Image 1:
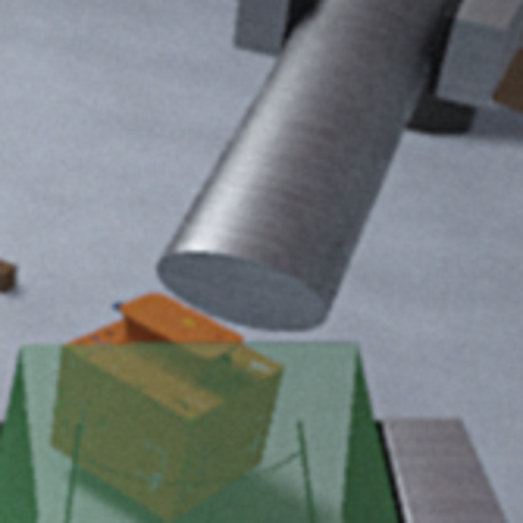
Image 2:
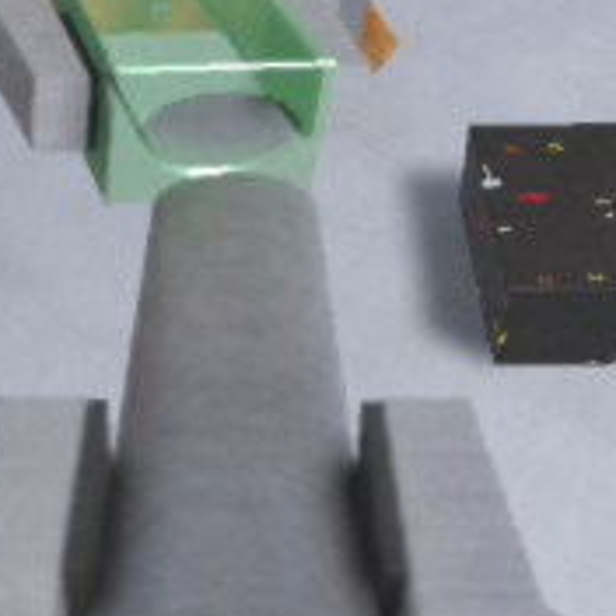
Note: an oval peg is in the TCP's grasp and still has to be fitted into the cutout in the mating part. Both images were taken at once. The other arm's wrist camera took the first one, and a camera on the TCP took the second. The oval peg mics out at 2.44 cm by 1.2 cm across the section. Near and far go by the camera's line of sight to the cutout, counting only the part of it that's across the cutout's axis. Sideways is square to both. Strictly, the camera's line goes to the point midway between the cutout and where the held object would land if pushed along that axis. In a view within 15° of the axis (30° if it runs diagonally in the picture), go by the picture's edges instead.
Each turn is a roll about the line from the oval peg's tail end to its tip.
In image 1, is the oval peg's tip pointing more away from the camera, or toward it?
Toward

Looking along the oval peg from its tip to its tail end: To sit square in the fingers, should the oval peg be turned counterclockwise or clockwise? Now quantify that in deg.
0°

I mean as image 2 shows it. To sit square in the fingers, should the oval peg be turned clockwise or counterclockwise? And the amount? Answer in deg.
0°
